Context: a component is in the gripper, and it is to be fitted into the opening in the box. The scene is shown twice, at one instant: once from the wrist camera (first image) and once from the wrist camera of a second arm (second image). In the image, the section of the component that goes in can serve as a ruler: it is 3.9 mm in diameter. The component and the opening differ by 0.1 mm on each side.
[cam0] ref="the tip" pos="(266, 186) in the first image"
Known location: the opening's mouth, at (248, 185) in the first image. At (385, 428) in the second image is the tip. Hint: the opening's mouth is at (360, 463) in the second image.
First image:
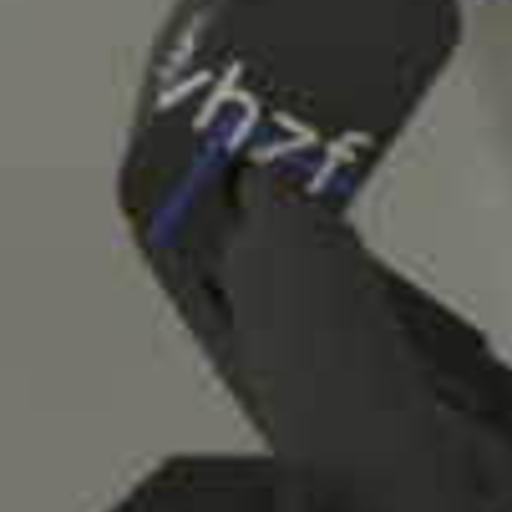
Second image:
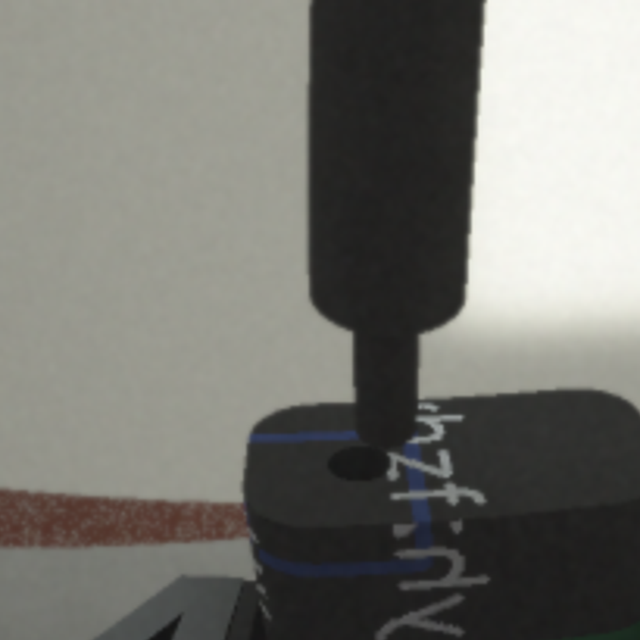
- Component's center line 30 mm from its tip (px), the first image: (363, 456)
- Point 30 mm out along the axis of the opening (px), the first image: (234, 425)
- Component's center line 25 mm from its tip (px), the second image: (395, 54)
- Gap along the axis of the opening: 3 mm
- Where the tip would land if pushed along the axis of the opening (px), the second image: (387, 465)
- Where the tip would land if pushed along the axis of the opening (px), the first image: (267, 168)
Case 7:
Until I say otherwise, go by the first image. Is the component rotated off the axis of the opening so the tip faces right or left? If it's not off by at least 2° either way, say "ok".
Left
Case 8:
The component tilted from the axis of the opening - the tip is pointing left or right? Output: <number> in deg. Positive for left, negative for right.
10.0
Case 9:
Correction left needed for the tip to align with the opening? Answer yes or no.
Yes
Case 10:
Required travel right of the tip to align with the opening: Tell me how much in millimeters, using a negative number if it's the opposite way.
-1
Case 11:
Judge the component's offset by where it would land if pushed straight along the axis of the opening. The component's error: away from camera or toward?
Toward the camera.
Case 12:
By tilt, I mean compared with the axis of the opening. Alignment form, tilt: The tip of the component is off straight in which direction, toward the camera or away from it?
The tip is off straight by 2.2° toward the camera.
